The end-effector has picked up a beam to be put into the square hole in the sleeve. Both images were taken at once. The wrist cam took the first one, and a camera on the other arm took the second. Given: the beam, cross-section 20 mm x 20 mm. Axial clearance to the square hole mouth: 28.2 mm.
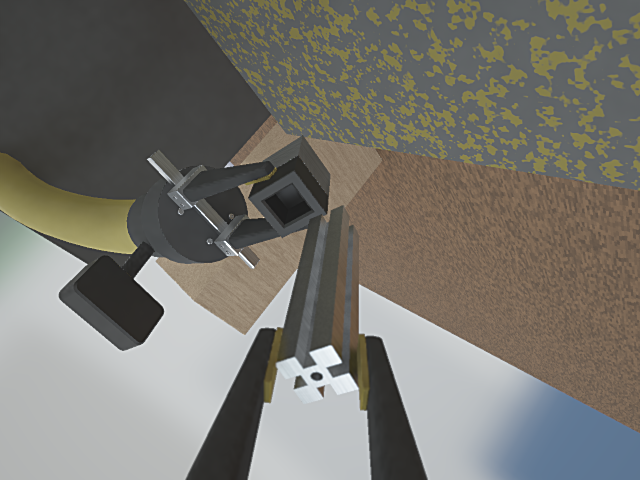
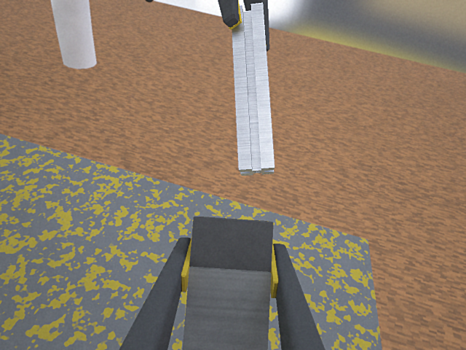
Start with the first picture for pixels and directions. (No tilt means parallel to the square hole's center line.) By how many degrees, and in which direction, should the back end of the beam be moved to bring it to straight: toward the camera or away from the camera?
6°, away from the camera

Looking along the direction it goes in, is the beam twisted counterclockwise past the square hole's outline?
No.

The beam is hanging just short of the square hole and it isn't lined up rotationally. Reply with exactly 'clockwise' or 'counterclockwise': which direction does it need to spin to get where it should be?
counterclockwise

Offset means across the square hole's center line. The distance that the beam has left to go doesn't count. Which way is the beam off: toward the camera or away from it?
Toward the camera, 8.6 mm.

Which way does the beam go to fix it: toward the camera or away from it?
Away from the camera, 8.6 mm.

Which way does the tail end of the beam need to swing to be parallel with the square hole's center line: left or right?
Right

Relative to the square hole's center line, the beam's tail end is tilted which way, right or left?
Left

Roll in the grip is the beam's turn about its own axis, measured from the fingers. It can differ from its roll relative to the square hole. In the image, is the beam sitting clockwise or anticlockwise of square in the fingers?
anticlockwise
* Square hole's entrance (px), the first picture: (287, 206)
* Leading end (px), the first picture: (334, 227)
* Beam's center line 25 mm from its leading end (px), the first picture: (331, 250)
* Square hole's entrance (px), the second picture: (233, 218)
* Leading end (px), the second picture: (257, 171)
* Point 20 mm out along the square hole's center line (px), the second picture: (236, 178)
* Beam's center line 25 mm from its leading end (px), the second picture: (254, 131)
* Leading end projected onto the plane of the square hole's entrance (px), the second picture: (254, 220)
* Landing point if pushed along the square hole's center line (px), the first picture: (335, 201)
